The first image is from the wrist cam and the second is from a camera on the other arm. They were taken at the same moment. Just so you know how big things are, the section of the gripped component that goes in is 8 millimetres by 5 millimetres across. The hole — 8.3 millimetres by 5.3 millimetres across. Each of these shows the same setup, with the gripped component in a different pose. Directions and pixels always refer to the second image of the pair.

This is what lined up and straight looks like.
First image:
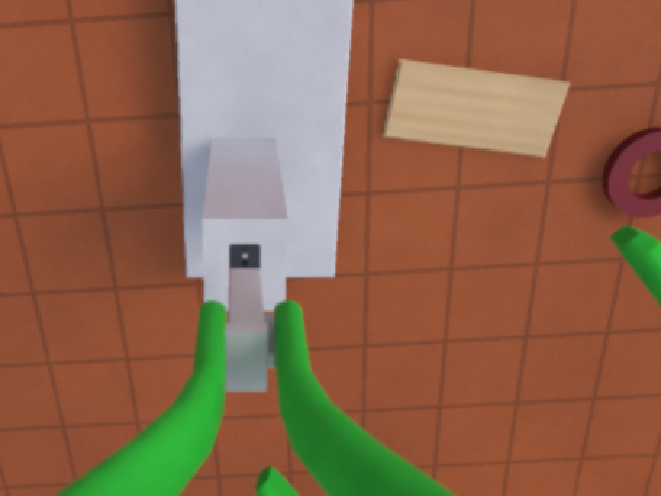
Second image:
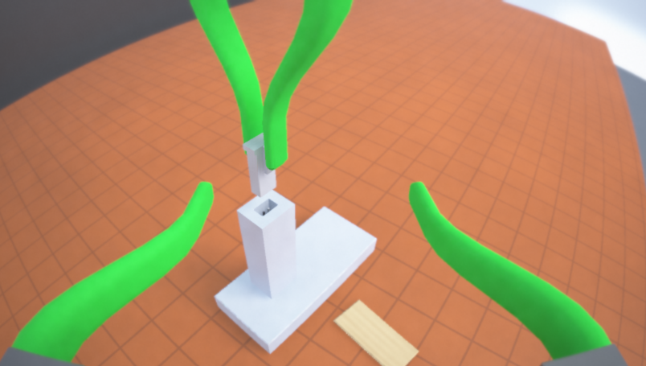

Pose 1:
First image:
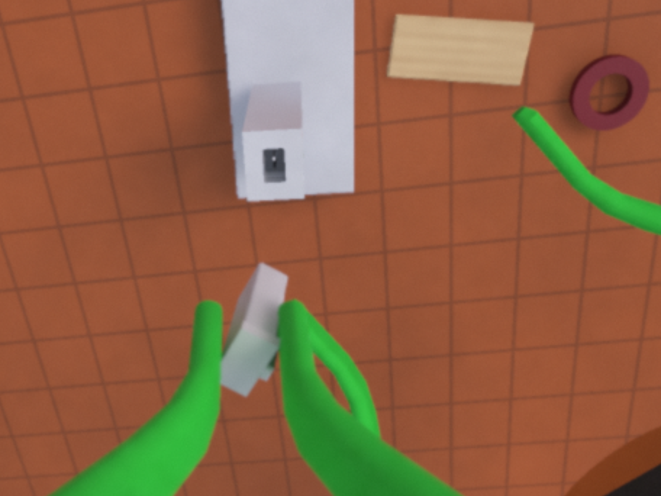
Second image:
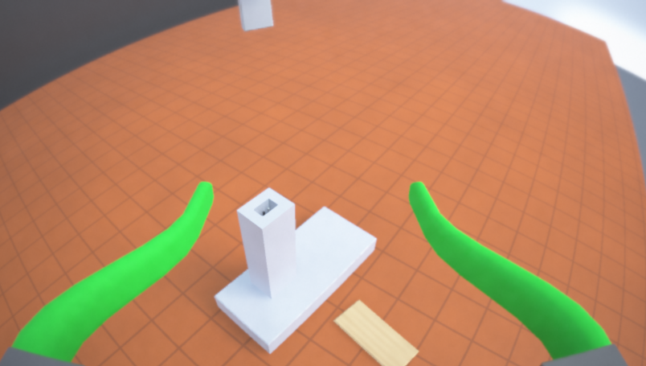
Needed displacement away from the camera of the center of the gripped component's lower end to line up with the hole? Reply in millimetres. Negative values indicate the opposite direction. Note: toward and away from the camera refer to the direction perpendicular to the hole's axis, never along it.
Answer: -1.6
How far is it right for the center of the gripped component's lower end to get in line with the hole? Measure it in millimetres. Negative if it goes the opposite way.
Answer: -1.8

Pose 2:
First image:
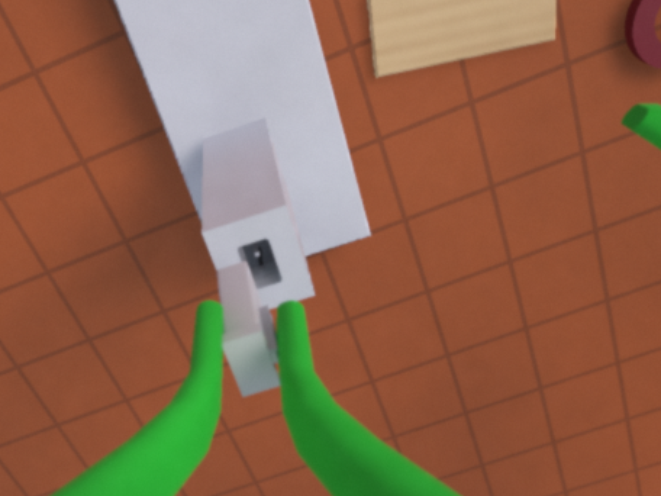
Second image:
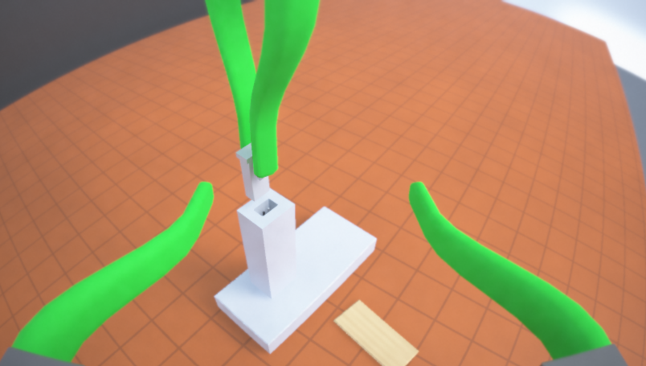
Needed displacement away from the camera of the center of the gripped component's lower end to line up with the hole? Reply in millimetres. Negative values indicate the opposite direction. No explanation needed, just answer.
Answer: -3.0
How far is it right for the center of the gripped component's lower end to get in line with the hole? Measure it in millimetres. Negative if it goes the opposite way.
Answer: 2.3

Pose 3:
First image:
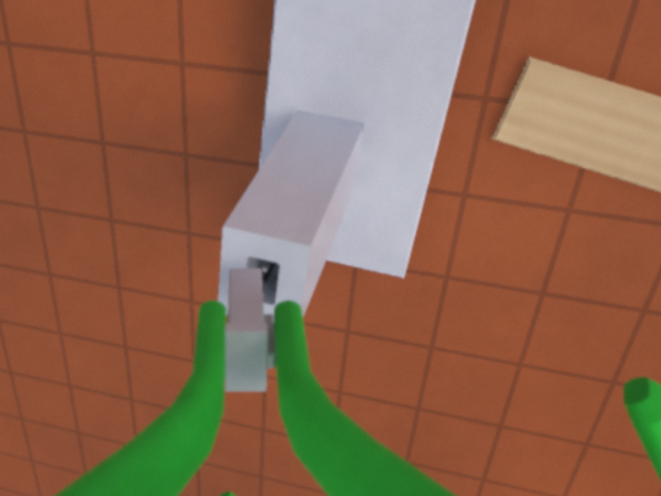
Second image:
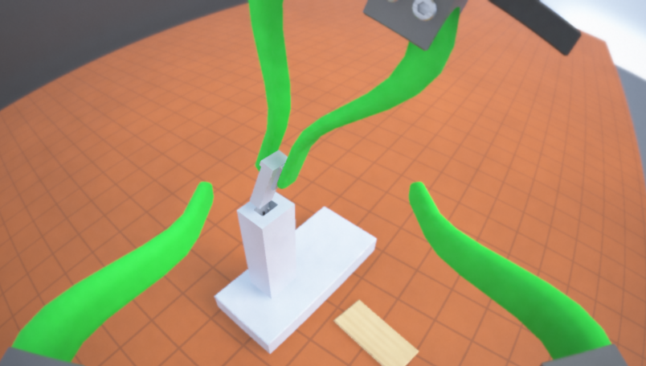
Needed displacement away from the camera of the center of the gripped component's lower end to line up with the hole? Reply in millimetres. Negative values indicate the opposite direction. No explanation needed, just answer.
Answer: -1.1
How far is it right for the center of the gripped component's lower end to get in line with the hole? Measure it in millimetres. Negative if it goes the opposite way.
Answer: 1.5

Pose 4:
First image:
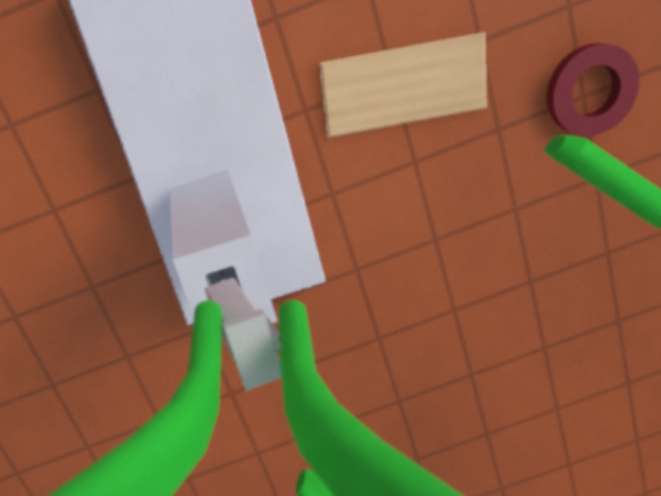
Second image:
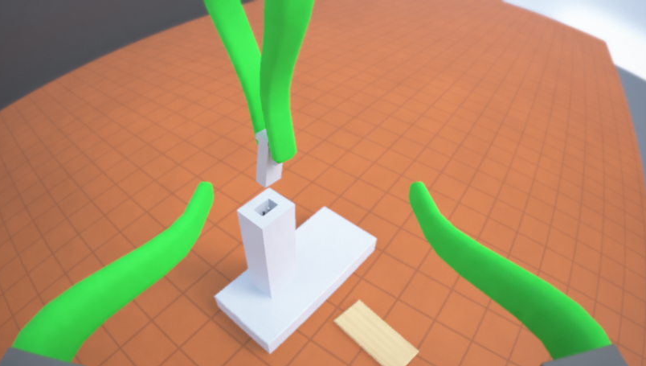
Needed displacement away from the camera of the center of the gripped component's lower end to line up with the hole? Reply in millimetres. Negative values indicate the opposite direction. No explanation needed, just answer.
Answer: -1.9
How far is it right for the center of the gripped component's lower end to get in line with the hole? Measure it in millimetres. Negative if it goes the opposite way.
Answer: -1.9
